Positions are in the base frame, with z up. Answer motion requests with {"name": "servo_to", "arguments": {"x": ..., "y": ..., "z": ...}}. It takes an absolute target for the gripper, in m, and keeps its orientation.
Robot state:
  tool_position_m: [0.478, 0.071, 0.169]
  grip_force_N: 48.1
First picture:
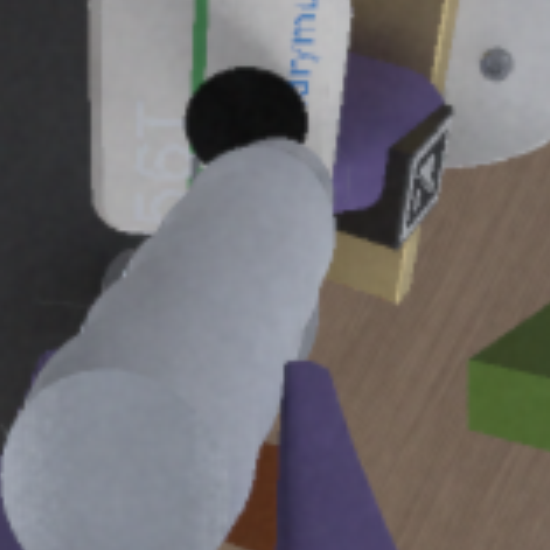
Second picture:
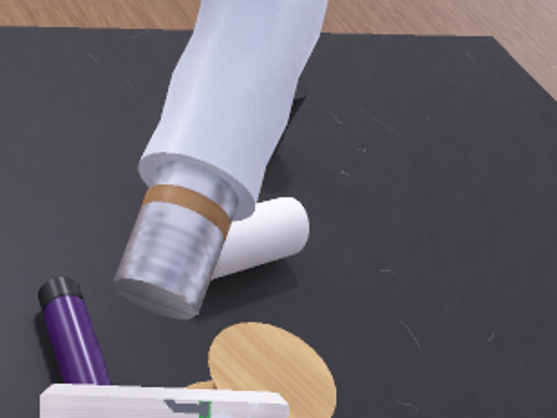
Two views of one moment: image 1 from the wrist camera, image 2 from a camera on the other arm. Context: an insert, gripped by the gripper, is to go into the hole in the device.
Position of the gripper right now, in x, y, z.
[0.478, 0.071, 0.169]

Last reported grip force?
48.1 N
